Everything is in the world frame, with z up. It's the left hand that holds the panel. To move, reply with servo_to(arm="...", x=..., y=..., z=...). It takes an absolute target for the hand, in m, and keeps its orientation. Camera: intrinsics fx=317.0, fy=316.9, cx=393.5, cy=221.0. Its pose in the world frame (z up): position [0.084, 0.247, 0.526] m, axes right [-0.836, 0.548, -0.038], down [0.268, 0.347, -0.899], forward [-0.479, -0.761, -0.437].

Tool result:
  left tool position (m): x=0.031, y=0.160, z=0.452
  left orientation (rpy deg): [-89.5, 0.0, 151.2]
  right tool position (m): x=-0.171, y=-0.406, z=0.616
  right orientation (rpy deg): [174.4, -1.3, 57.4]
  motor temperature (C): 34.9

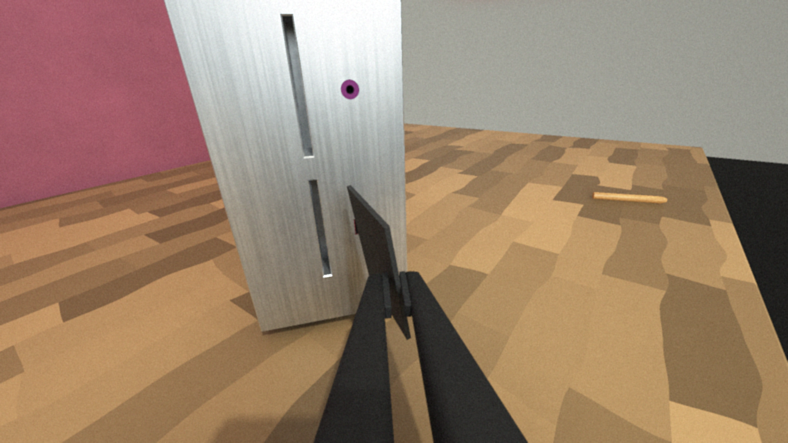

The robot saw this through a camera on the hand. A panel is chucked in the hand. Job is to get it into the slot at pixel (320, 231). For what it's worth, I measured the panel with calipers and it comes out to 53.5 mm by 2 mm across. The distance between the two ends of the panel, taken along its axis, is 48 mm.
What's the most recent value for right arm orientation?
[174.4, -1.3, 57.4]
